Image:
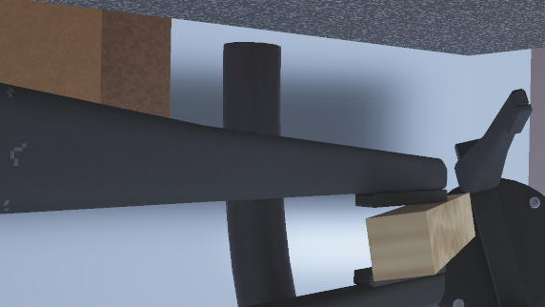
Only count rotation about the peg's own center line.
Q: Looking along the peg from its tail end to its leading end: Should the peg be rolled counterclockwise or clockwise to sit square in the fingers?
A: clockwise
